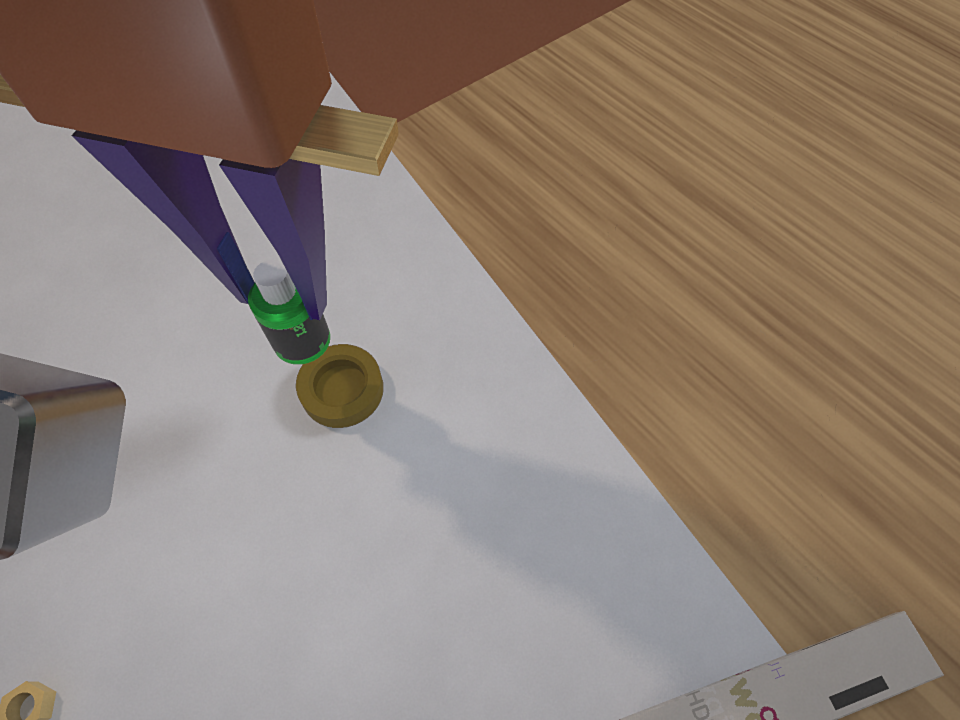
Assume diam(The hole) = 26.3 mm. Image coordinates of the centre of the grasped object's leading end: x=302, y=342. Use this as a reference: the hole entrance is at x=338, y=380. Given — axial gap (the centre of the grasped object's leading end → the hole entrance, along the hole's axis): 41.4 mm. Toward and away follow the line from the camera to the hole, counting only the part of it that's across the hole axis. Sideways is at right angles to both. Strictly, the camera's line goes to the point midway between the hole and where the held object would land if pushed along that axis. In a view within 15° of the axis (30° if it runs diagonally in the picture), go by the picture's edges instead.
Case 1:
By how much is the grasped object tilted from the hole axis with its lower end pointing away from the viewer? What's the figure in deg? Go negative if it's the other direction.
0
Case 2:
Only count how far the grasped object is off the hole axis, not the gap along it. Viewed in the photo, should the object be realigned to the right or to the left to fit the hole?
Right
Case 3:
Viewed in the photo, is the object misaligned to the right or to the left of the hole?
Left
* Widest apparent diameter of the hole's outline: 53 px
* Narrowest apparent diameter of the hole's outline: 45 px
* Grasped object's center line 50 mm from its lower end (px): x=270, y=272
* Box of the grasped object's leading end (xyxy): [278, 322, 326, 362]
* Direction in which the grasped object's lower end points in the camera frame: [-0.01, 0.49, 0.87]
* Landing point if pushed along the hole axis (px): x=322, y=384
